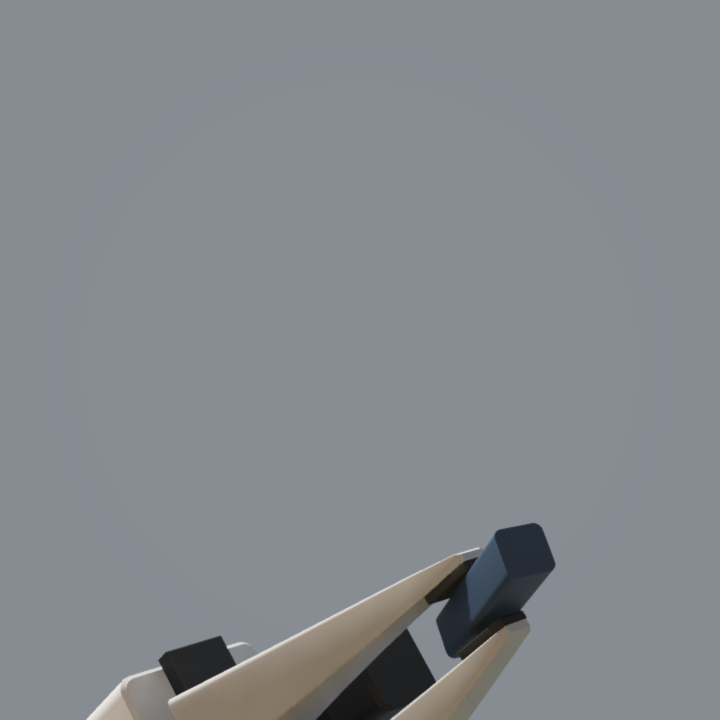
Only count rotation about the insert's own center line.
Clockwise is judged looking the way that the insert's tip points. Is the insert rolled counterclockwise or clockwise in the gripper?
Counterclockwise

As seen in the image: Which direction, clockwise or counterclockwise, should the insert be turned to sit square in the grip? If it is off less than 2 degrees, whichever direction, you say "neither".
Counterclockwise

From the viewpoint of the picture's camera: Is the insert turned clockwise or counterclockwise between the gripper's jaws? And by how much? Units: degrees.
Clockwise, 13.5 degrees

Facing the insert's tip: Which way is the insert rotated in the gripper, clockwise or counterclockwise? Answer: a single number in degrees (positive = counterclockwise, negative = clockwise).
-13.5
